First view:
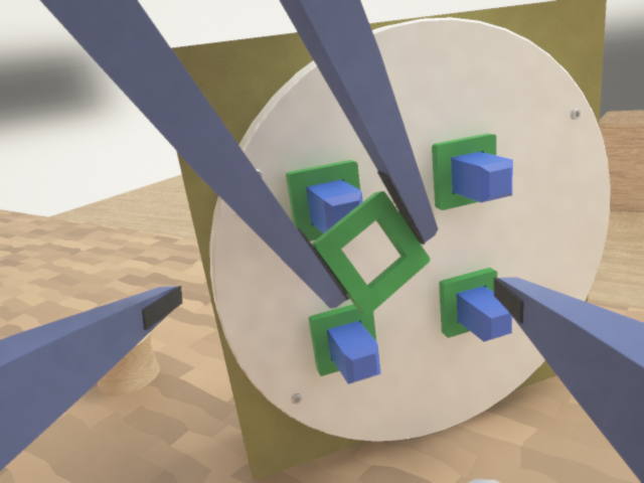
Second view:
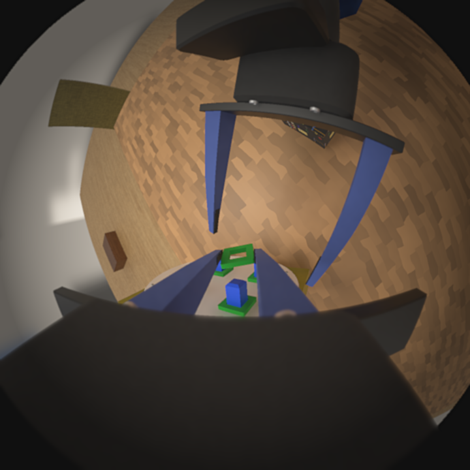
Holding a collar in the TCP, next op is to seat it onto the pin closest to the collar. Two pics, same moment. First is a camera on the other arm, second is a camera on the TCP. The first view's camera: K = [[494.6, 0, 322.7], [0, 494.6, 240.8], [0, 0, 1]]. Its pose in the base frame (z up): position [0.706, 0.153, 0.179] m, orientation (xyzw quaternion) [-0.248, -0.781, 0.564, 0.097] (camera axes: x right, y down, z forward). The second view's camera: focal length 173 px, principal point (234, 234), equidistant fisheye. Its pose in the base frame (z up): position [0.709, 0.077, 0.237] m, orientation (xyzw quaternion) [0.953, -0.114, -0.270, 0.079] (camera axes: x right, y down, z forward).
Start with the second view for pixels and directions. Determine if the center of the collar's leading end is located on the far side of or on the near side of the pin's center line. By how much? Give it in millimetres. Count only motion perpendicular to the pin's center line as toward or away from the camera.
4.2 mm to the far side

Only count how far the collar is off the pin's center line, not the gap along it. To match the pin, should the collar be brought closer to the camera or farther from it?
Closer

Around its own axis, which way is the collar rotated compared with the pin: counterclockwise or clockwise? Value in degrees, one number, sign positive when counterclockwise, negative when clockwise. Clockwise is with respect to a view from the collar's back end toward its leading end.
25

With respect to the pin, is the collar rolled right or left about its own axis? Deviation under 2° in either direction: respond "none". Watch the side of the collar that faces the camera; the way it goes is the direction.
right

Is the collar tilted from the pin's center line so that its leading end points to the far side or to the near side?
far side
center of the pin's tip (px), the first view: (347, 216)
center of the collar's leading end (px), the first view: (369, 252)
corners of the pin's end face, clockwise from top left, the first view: (332, 206), (358, 200), (361, 226), (335, 232)
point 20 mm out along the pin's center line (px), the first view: (373, 235)
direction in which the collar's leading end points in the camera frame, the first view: [-0.31, -0.04, 0.95]
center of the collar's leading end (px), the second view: (238, 257)
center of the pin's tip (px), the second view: (235, 281)
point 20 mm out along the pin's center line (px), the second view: (233, 257)
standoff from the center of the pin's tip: 17.6 mm
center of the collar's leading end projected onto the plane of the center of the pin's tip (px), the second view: (240, 278)
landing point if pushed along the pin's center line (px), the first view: (346, 234)

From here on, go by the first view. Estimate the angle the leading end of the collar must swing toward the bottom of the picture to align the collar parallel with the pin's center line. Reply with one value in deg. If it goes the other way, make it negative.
-15
